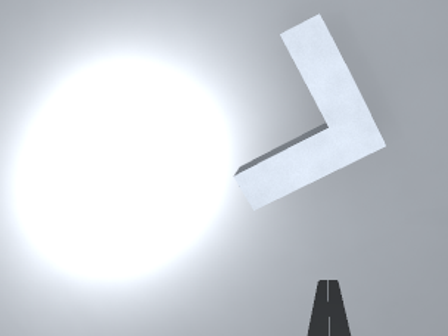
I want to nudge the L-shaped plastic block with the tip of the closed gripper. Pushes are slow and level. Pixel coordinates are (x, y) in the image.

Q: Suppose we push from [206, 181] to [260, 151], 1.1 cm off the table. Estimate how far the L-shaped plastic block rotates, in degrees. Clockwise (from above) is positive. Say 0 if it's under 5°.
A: 0

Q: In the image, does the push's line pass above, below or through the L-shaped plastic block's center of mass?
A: Through it

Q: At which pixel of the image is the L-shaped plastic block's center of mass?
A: [315, 122]
